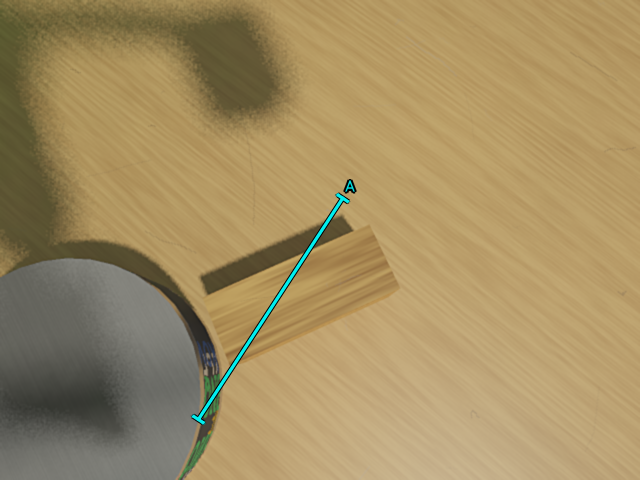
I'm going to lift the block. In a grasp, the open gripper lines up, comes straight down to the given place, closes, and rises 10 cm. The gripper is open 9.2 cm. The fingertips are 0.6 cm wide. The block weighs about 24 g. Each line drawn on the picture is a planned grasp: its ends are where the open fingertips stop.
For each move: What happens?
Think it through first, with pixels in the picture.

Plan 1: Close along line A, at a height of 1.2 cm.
Open fingertips: [198, 419] and [342, 198]
Way in: a finger hits the can at [185, 436].
Answer: A finger hits the can on the way in.
